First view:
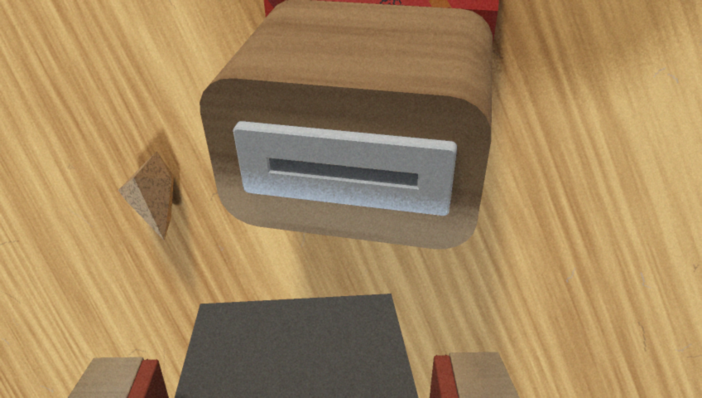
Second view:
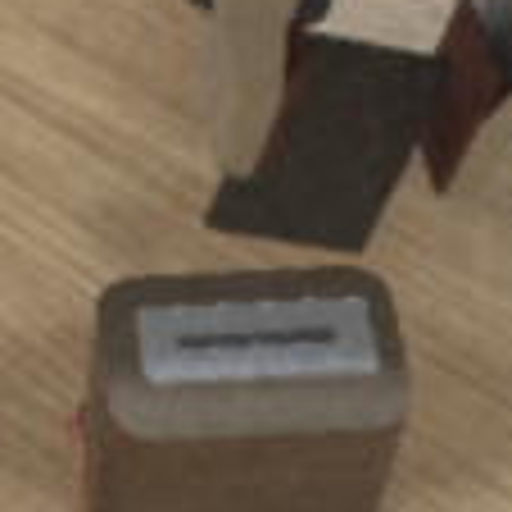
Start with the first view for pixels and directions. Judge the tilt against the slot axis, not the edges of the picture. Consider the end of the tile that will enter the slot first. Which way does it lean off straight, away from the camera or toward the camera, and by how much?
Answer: Away from the camera, 19°

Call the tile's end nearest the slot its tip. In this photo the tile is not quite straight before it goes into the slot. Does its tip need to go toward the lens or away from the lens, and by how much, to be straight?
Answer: Toward the lens, 19°

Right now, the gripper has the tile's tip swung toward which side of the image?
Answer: Left

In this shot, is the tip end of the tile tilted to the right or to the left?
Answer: It's tilted to the left.

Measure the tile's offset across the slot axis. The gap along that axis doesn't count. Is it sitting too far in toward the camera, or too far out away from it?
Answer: Too far out away from it

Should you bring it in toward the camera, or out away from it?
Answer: In toward the camera

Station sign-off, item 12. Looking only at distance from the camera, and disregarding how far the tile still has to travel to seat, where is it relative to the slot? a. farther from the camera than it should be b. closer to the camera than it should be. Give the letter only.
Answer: a
